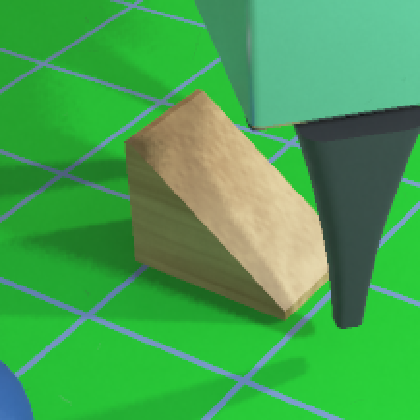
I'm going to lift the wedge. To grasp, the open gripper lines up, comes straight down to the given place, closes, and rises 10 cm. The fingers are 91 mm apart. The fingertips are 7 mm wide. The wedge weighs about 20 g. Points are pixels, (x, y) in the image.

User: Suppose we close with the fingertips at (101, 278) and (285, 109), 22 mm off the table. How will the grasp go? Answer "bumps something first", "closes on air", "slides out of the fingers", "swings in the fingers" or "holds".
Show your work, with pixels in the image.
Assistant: Way in: clear.
The fingers overlap it by 10 mm from their tips.
Width at the pads: 31 mm
Once gripped, the pads press on it head-on.
Weight: about 20 g
Center of mass: (219, 211), 4 mm horizontally from the middle of where it's gripped
The pads can hold that.
Answer: holds
